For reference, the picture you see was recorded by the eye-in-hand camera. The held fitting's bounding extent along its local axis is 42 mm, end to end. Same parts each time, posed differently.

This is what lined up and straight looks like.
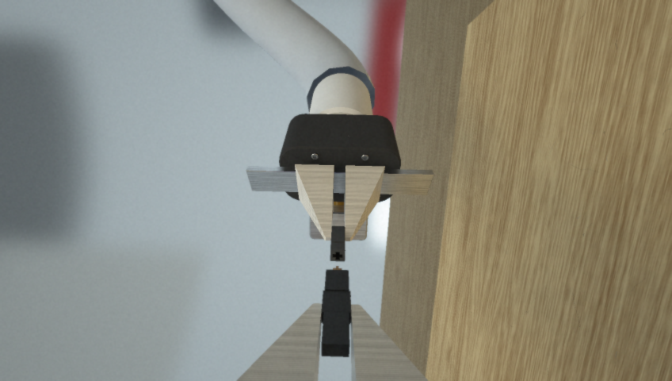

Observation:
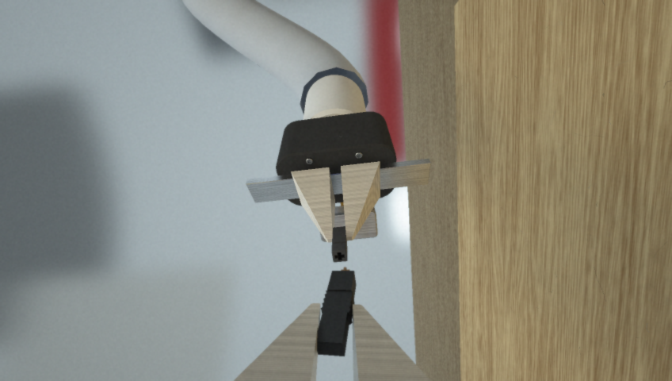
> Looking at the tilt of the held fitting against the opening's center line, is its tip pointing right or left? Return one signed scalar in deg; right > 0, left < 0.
+8.5
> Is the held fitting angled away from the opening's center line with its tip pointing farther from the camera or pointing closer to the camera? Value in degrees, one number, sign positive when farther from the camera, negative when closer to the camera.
+1.4
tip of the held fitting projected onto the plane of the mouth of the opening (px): (345,256)
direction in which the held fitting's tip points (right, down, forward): [0.17, -0.40, 0.90]
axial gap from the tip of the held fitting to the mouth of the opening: 10.9 mm

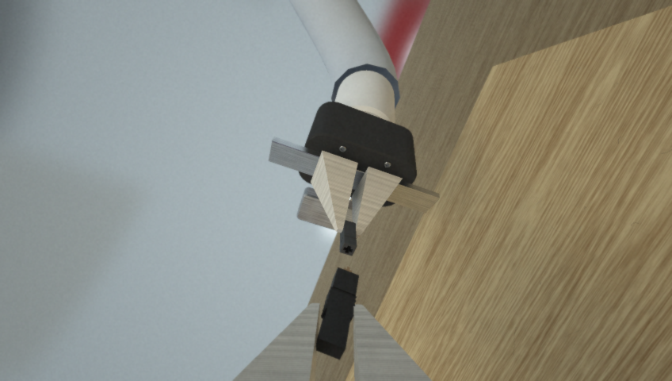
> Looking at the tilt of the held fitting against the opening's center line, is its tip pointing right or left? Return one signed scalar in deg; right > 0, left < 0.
+9.1
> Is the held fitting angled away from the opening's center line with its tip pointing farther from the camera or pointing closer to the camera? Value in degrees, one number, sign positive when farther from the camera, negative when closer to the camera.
+3.8
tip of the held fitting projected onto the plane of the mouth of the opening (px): (347,244)
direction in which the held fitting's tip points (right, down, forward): [0.19, -0.42, 0.89]
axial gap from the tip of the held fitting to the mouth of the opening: 19.8 mm

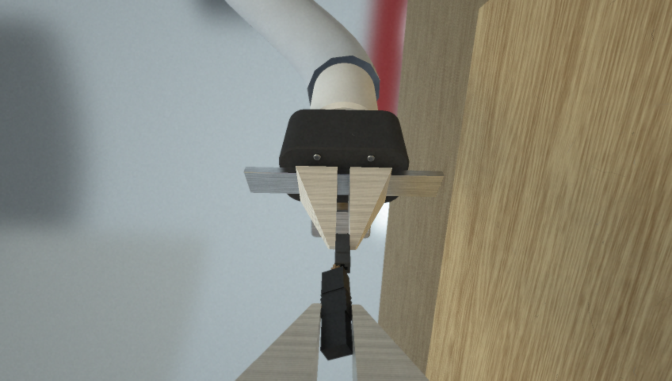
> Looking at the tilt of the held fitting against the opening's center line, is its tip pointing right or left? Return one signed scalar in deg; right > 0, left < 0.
-1.9
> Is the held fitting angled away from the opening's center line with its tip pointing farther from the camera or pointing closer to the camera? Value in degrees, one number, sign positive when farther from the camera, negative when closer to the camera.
-0.1
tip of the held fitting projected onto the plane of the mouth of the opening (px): (335,266)
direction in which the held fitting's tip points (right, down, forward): [-0.01, -0.48, 0.88]
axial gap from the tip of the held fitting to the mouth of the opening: 0.2 mm
